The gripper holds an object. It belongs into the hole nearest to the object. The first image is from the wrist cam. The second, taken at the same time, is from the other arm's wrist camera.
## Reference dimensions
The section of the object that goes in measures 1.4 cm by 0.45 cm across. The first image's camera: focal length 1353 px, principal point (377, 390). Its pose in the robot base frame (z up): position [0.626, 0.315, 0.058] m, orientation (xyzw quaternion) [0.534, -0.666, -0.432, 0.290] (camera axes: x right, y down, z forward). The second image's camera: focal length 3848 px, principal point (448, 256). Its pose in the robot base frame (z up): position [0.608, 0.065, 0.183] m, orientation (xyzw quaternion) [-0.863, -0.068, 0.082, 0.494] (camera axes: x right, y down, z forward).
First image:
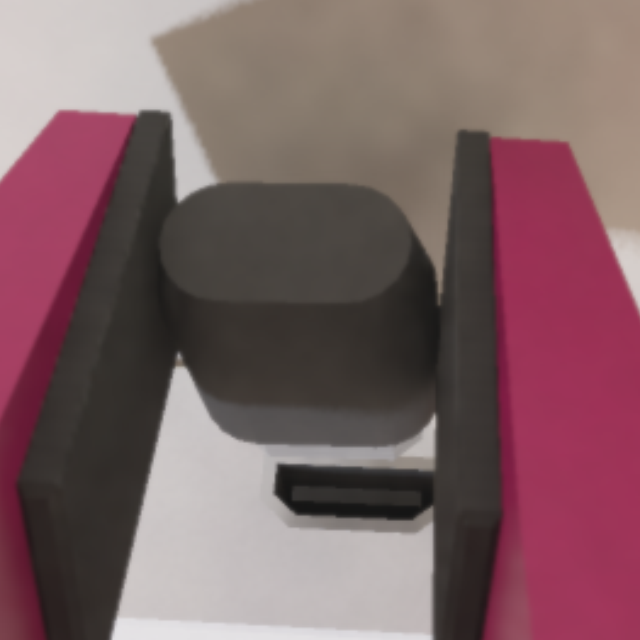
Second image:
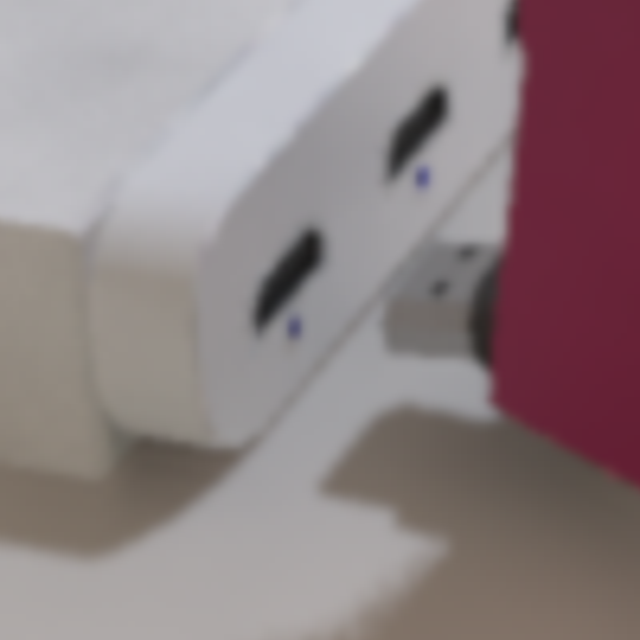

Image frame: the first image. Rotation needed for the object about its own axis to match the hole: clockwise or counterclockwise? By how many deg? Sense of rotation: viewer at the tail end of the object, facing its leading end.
1.0° clockwise

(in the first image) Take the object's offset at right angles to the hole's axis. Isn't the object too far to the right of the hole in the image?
No

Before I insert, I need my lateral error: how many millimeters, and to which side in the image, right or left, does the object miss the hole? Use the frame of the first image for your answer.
0.9 mm, left

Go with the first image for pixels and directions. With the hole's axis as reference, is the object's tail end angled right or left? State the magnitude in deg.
1.1° left

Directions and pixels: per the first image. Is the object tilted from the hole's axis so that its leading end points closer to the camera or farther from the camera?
farther

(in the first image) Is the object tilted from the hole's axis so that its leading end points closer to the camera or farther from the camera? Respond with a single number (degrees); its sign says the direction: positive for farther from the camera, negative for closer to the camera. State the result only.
5.7

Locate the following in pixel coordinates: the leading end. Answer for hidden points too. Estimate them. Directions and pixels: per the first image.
(333, 431)

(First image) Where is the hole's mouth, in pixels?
(355, 492)

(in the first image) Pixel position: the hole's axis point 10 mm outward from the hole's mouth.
(346, 442)

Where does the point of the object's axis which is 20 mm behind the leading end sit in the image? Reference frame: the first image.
(306, 325)

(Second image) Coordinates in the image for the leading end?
(413, 290)

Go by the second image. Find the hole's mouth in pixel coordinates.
(287, 276)

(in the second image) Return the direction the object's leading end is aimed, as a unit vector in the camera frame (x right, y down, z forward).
[-0.90, -0.05, 0.43]

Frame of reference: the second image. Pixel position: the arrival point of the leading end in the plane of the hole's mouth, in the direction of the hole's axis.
(292, 271)

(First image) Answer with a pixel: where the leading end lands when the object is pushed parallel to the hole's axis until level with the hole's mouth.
(345, 491)

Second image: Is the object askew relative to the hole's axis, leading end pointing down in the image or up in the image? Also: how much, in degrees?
4.6° down
